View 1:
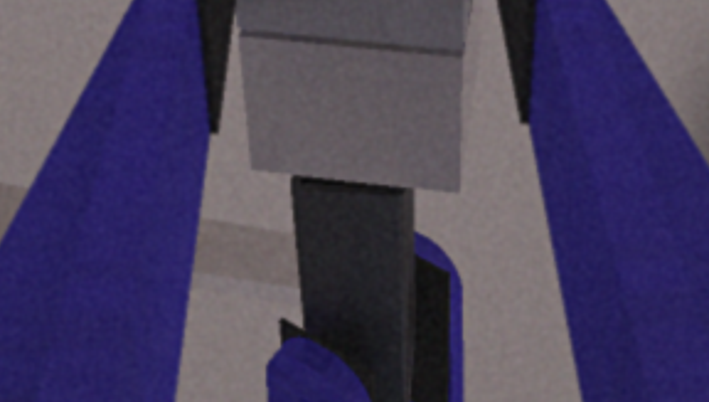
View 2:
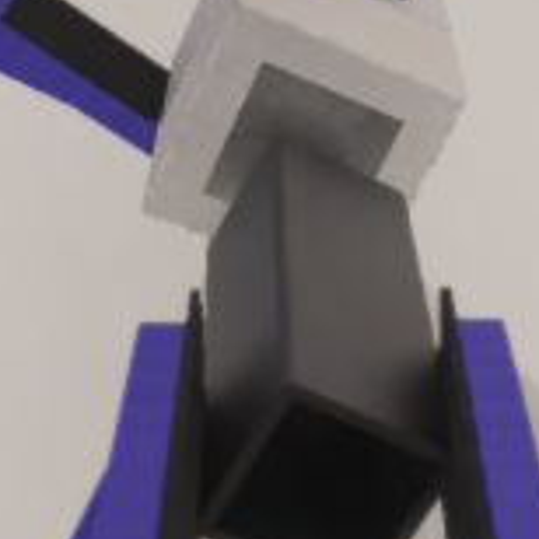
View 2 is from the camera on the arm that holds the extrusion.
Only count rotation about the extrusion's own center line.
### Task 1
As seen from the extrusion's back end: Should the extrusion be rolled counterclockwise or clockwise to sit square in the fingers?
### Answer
counterclockwise
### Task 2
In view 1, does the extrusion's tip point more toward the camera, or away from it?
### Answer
toward
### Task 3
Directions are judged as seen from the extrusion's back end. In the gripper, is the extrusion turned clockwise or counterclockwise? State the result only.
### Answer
clockwise
